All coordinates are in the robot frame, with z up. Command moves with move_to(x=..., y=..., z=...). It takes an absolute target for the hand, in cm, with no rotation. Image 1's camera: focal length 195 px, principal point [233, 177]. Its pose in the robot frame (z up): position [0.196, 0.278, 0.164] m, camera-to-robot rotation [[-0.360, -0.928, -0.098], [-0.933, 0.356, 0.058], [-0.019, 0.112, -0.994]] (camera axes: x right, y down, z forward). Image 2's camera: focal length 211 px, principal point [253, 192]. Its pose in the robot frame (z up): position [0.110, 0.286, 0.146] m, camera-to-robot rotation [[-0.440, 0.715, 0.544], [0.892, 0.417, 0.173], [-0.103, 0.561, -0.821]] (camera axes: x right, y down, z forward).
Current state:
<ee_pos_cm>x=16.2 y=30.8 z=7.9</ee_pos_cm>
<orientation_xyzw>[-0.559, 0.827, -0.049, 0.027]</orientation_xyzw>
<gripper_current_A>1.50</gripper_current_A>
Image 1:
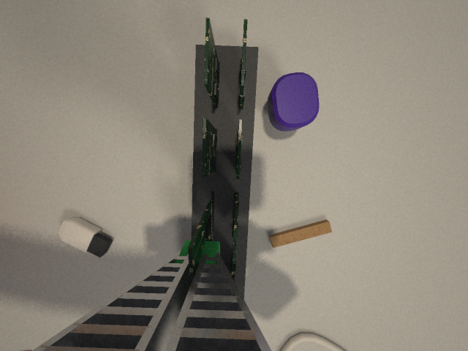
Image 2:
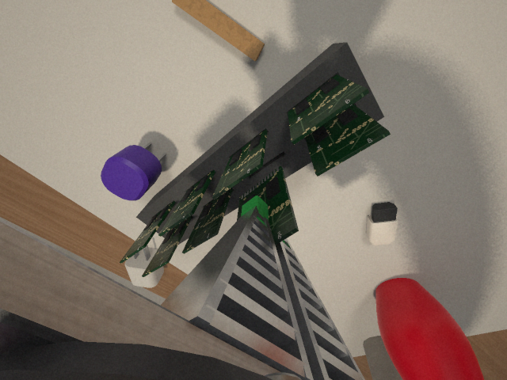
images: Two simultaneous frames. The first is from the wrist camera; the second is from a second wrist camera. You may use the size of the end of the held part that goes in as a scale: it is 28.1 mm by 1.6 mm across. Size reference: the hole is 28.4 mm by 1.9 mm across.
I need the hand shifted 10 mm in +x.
move_to(x=17.2, y=30.8, z=7.9)

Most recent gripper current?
1.50 A
